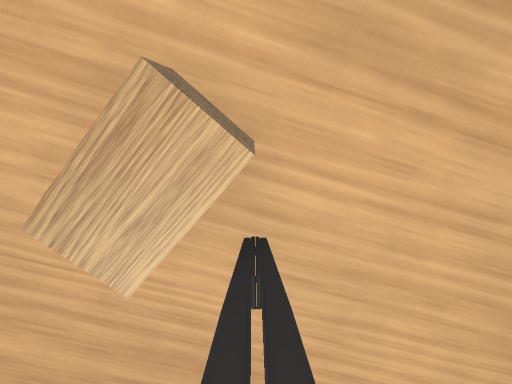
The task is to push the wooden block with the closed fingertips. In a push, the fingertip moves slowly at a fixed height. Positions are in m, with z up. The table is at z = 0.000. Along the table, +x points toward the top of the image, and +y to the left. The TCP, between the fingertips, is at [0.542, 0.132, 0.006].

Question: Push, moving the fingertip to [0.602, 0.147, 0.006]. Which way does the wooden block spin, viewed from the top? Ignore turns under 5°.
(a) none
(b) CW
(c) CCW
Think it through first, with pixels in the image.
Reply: The push goes from [255, 250] to [226, 146].
In the image, it goes mostly up.
The center of mass is at [151, 179]. Projected to the push's height, it's at [161, 171].
The push's line passes right of the center of mass.
Pushing up, right of the center of mass, turns it counterclockwise.
Answer: c
